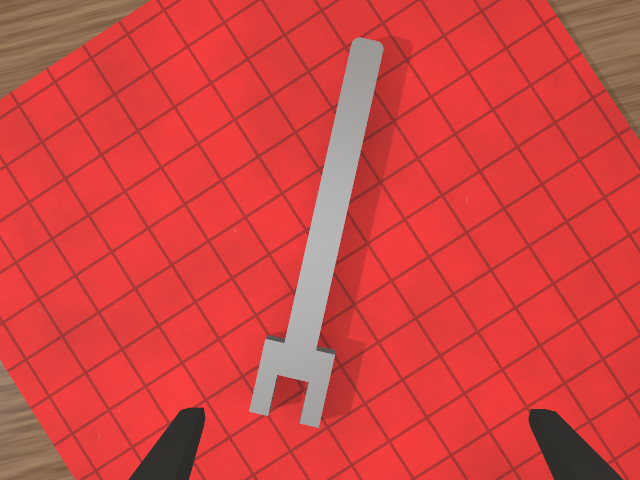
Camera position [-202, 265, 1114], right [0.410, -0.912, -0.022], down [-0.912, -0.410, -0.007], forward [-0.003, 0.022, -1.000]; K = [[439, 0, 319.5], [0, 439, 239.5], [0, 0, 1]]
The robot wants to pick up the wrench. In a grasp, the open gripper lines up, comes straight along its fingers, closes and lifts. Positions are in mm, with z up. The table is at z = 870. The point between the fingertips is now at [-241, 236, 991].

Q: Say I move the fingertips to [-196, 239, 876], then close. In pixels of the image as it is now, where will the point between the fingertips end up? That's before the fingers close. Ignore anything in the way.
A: [378, 253]

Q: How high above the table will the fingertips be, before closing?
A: 6 mm

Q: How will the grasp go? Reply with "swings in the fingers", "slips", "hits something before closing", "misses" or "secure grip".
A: secure grip
